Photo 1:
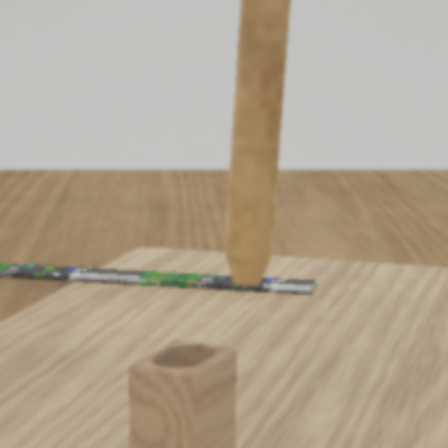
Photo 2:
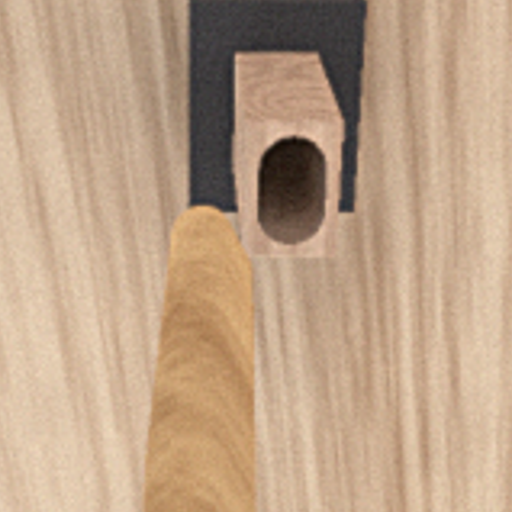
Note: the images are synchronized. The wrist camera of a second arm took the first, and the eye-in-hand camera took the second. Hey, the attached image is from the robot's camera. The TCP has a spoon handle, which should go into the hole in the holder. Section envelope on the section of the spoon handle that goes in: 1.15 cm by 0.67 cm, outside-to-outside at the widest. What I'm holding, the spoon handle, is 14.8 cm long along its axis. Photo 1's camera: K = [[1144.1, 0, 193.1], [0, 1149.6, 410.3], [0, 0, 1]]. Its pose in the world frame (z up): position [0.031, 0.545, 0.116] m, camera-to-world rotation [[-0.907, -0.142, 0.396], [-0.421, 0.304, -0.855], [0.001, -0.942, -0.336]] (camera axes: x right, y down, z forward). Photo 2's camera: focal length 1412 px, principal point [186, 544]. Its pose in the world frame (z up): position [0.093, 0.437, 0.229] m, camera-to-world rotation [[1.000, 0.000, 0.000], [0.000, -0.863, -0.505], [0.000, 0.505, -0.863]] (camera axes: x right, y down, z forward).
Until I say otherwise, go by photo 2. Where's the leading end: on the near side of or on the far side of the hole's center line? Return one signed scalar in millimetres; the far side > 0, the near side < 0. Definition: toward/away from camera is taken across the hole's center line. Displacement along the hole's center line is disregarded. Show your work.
Photo 2: leading end at [213, 240], hole at [292, 191]
Photo 1: leading end at [245, 280], hole at [184, 356]
Let g be the gap along the axis, d the offset away from photo 2's camera, and s the offset to the right in photo 2
s ≈ -9.7 mm
In photo 2 it looks 3.1 mm out along the axis: 0.29 g + 0.95 d + 0.09 s = 3.1
In photo 1 it looks 11.4 mm out along the axis: 0.96 g + 0.28 d + 0.08 s = 11.4
Solving: g = 12.6 mm, d = 0.3 mm
Final answer: +0.3
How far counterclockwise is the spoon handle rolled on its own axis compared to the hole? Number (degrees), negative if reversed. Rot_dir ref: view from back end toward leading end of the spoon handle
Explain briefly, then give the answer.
Across its leading end, its midline runs from [197, 248] to [229, 233]
Matched to the hole, that would run from [195, 240] to [231, 241]
So it's rolled about 28° counterclockwise
Final answer: +28
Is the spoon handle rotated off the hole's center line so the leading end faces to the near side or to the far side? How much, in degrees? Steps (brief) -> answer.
If it were straight, the spoon handle would be seen about 18° from end-on
It's seen about 22° from end-on
Its back end leans 22 - 18 = 4° to the far side, so its leading end points to the near side
Final answer: near side, 4°
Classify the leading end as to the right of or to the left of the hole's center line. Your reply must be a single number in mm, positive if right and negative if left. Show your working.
Leading end at [213, 240], hole at [292, 191]
Gap along the axis ≈ 12.6 mm
Pushed straight in, it lands at [211, 207]
Its miss has a component of 81.8 px left
Scale that way ≈ 8.47 px/mm
Offset = 81.8 / 8.47 = 9.7 mm
Final answer: -9.7
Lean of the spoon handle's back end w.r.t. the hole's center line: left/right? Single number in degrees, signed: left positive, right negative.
+2
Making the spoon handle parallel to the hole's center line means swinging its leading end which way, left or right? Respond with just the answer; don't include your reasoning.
left
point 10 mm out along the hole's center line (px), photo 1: [183, 293]
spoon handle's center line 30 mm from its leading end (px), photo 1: [260, 74]
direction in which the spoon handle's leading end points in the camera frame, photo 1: [-0.06, 0.95, 0.30]
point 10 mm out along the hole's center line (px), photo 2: [297, 217]
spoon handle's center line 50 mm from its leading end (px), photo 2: [202, 470]
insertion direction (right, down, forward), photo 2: [0.00, -0.50, 0.86]
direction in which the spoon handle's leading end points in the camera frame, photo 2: [0.03, -0.55, 0.83]
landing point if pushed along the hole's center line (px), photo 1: [244, 360]
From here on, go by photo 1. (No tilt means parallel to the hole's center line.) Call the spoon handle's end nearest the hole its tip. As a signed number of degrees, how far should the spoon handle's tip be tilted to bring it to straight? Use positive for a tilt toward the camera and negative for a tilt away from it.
-2°
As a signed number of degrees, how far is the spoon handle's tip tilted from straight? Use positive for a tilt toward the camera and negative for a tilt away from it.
+2°
